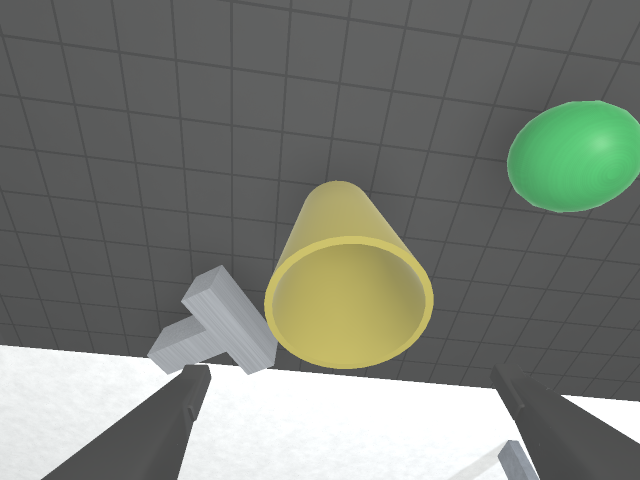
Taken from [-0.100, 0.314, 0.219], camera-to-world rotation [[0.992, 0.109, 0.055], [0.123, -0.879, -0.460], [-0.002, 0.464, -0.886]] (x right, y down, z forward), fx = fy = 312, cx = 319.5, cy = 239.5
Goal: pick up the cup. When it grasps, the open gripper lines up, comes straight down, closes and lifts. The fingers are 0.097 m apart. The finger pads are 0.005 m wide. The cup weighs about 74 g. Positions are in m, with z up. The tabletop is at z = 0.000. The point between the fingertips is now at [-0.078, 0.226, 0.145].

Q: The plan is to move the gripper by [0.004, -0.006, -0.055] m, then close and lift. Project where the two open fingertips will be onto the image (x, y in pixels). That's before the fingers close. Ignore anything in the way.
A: [252, 289] and [441, 289]

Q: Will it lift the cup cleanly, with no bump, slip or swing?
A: Yes.

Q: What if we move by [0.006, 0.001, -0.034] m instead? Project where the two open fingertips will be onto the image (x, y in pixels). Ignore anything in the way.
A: [249, 306] and [468, 306]

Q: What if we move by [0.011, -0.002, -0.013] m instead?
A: [251, 349] and [501, 349]

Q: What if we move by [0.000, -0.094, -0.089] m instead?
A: [253, 358] and [384, 358]

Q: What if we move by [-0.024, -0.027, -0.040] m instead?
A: [188, 337] and [384, 336]

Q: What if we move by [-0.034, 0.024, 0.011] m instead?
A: [69, 334] and [424, 334]

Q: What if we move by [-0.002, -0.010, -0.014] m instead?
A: [216, 358] and [459, 357]

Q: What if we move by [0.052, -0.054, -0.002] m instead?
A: [335, 462] and [556, 461]
